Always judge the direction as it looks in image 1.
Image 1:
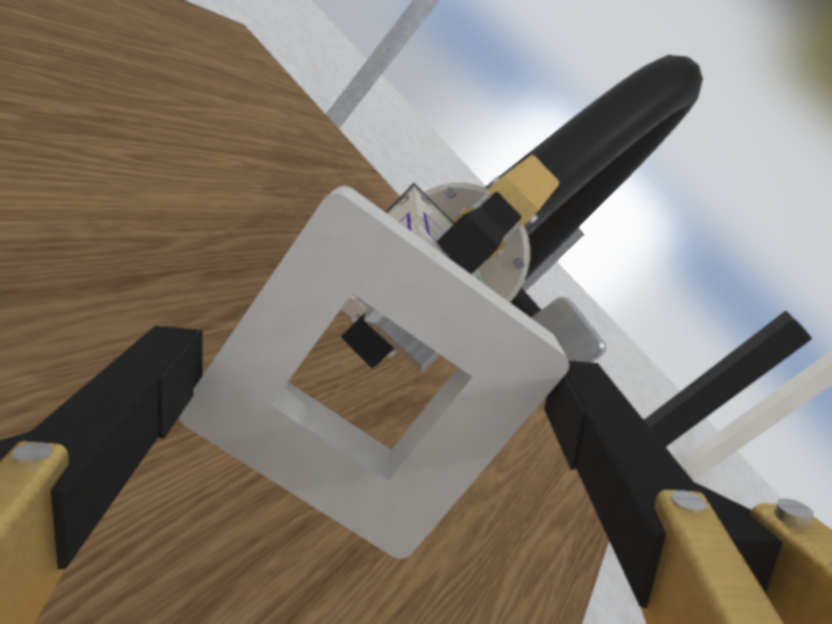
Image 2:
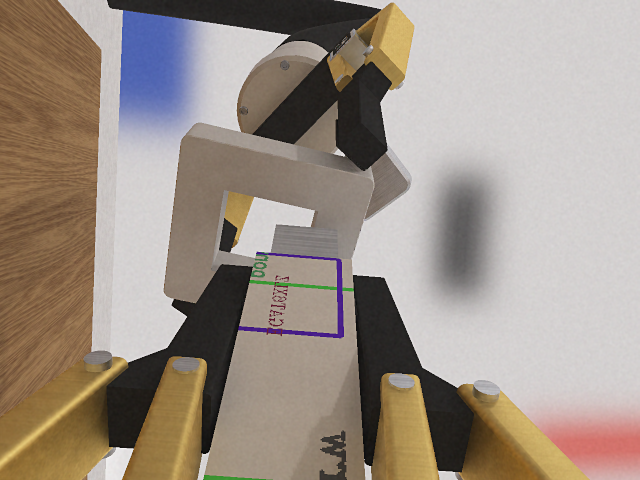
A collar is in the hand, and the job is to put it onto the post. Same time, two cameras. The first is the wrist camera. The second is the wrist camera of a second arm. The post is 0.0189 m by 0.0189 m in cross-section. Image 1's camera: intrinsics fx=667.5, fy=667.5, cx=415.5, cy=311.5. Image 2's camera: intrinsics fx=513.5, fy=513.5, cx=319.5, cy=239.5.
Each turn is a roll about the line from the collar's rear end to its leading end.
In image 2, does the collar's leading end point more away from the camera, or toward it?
Toward
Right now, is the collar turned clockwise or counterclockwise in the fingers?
Clockwise
